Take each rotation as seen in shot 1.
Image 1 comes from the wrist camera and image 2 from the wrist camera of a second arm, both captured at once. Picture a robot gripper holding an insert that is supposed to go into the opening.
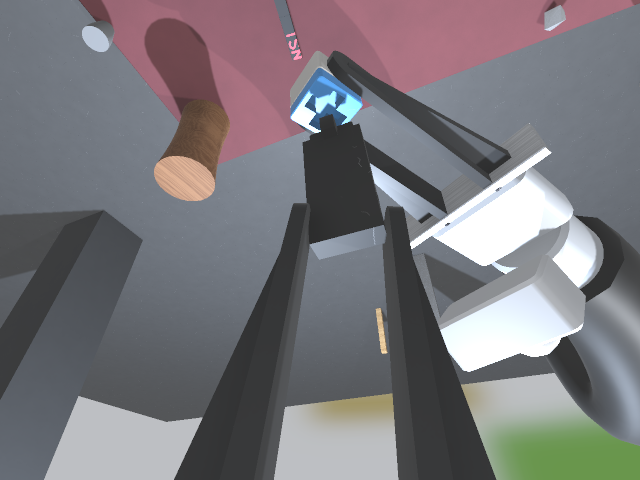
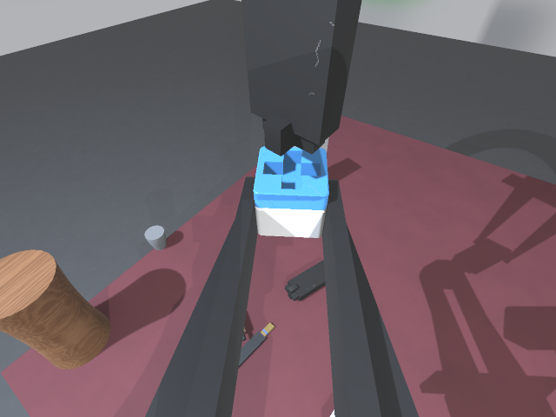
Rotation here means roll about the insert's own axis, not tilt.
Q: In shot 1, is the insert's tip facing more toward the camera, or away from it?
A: Away
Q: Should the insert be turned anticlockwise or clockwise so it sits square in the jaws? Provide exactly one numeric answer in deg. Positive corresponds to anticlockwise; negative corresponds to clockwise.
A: -16.9
